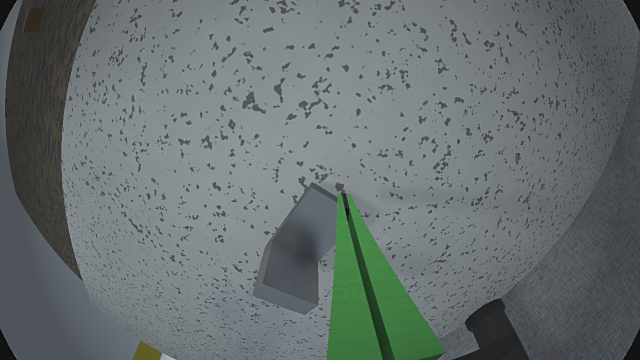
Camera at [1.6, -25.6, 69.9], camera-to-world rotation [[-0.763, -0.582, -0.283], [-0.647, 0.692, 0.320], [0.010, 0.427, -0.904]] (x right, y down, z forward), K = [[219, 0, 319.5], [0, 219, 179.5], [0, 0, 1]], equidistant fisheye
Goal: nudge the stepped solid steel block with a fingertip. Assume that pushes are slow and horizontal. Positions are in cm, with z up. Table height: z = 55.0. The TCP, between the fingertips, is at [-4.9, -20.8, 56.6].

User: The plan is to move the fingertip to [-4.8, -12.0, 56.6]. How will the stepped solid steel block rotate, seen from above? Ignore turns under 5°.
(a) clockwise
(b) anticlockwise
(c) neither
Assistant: b
